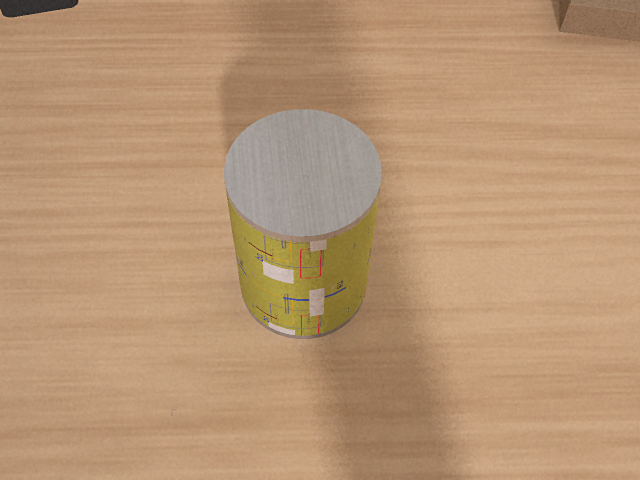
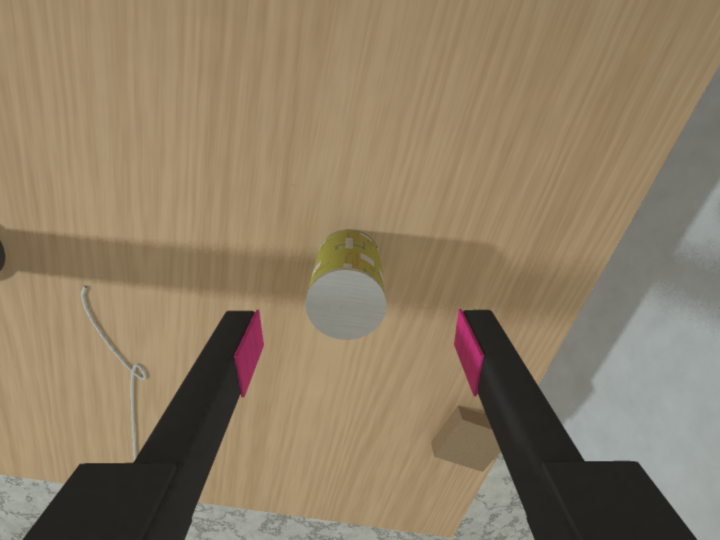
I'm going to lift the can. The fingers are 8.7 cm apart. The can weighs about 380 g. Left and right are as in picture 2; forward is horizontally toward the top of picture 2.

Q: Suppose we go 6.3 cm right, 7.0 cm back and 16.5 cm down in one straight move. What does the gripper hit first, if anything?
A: The can
